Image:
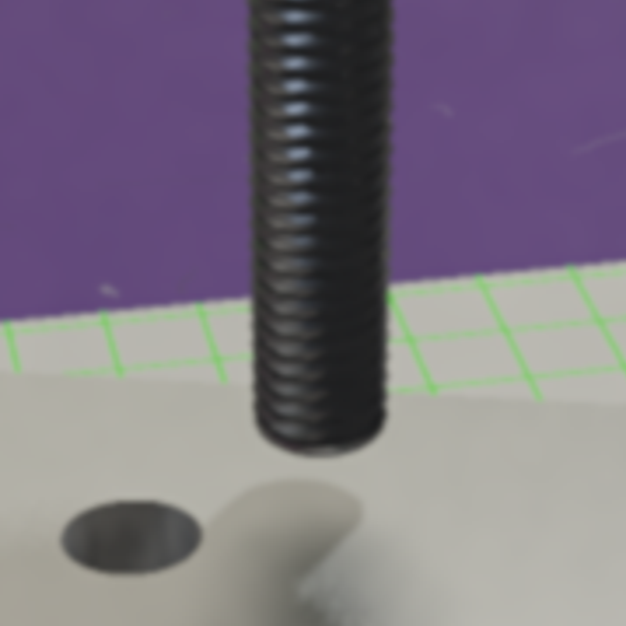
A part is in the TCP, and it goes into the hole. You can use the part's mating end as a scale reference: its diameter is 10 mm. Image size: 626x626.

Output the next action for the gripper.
Tilt the part's upper end 6° away from the viewer, pivoting on its leading end. Shift the part 13.7 mm to the left and 5.0 mm toward the viewer. Then push it straight in.
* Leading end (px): (320, 420)
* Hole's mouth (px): (131, 536)
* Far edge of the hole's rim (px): (132, 499)
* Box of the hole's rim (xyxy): [59, 499, 203, 575]
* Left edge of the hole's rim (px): (59, 538)
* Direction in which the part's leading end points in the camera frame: [-0.01, 0.81, 0.59]
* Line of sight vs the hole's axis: 58°
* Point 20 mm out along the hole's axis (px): (120, 289)
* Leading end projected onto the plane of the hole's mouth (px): (320, 495)
